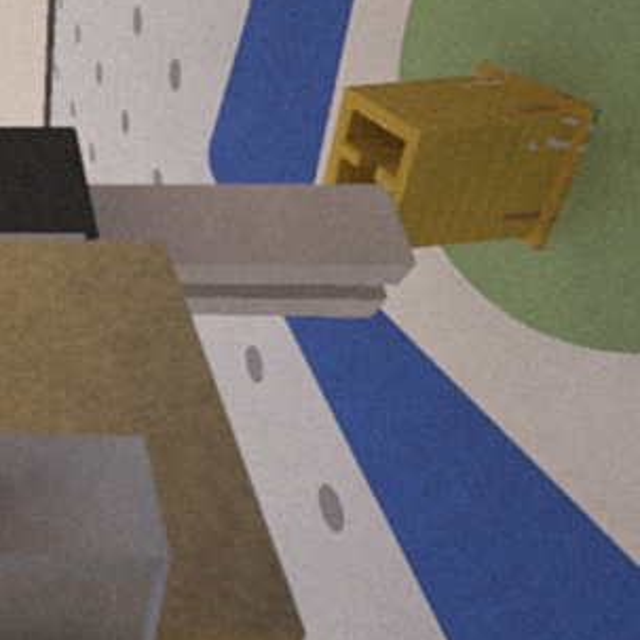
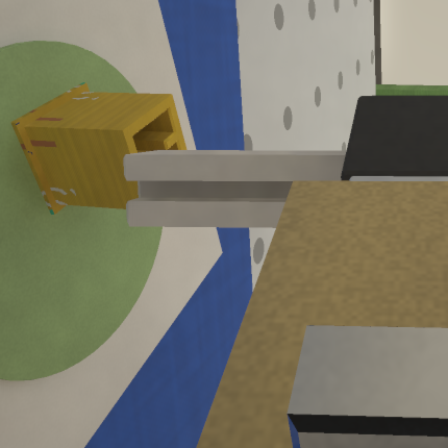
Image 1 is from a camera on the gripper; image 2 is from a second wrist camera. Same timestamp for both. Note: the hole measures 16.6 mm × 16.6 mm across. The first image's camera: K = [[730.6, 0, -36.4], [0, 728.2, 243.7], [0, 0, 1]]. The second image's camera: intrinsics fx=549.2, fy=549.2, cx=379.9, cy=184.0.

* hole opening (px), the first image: (364, 166)
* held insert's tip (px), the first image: (384, 251)
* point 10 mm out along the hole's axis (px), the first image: (312, 171)
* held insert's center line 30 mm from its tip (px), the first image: (193, 250)
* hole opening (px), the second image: (160, 151)
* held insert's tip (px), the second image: (140, 186)
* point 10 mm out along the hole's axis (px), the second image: (195, 152)
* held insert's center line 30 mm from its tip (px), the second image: (272, 186)
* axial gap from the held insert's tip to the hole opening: 9.4 mm
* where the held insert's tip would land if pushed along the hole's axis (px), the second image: (103, 183)
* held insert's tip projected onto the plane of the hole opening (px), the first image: (441, 245)
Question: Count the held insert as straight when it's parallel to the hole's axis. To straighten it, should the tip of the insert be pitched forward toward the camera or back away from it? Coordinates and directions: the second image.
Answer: The tip should be pitched back away from the camera.
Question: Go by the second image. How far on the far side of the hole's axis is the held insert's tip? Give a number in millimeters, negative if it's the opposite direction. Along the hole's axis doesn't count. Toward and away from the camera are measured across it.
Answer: -21.4
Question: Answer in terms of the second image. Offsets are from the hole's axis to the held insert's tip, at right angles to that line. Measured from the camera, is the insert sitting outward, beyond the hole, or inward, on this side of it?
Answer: Inward
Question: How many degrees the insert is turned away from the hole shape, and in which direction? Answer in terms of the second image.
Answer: 24.1° clockwise
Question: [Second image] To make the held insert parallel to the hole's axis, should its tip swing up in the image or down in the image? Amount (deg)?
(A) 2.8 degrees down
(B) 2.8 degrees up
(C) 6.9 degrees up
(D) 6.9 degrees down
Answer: B
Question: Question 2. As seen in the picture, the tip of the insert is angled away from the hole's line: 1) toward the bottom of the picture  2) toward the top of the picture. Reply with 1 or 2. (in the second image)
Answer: 1
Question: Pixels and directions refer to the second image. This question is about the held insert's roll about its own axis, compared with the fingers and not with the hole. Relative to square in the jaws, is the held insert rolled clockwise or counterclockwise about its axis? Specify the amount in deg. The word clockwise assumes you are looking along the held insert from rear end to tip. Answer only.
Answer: clockwise, 24.1 degrees
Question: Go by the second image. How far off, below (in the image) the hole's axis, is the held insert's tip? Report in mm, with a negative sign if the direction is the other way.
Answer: +8.8
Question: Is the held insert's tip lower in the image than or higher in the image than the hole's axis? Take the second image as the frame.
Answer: lower
